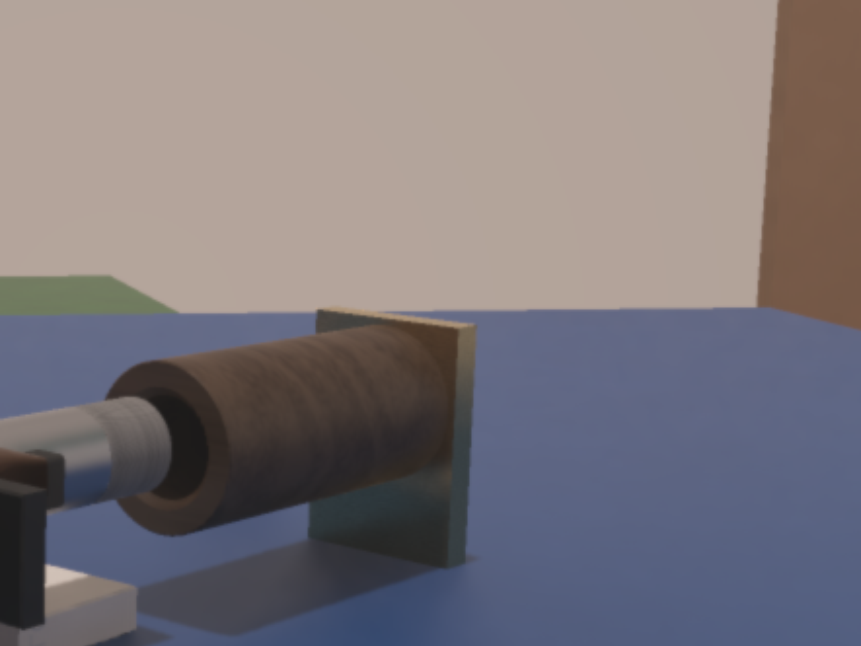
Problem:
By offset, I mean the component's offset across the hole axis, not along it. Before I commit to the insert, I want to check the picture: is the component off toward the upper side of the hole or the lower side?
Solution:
It's off toward the upper side in the picture.
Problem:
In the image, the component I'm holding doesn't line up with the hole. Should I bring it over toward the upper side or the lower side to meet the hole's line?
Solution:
lower
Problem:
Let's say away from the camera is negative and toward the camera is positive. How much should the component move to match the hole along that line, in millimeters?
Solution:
-1 mm
